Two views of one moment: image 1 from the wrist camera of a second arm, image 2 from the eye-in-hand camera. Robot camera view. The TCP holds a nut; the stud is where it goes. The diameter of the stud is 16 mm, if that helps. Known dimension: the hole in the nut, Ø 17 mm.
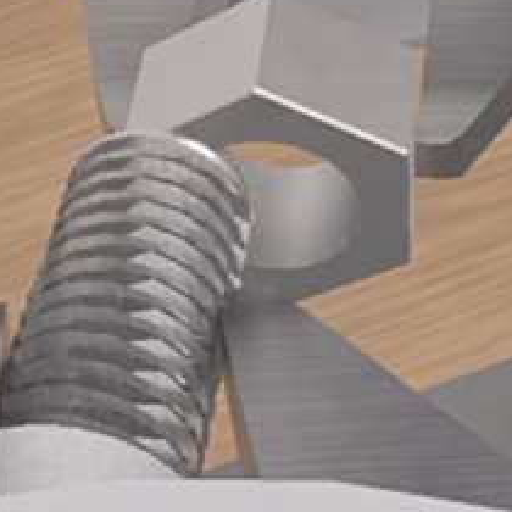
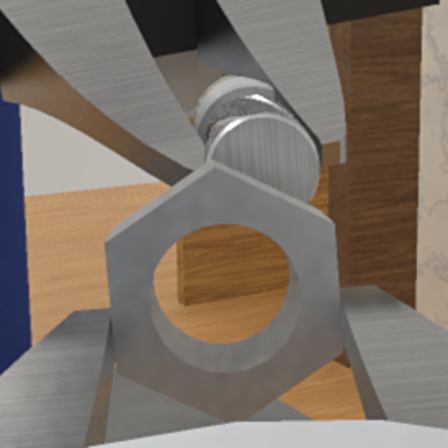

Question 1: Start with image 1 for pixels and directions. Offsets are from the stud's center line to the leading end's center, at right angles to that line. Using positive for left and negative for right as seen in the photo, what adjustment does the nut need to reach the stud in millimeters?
+9.3 mm

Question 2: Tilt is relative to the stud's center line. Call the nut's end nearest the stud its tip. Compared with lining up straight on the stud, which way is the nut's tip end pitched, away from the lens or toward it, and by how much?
Away from the lens, 4°

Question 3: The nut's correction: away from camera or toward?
Toward the camera.

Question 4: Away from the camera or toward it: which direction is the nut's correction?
Toward the camera.

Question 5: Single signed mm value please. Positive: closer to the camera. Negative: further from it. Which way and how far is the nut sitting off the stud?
-9.0

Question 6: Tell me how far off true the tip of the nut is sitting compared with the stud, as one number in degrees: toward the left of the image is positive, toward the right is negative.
-2°

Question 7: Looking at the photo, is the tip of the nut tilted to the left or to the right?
To the right.

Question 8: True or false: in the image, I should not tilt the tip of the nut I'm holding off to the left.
False
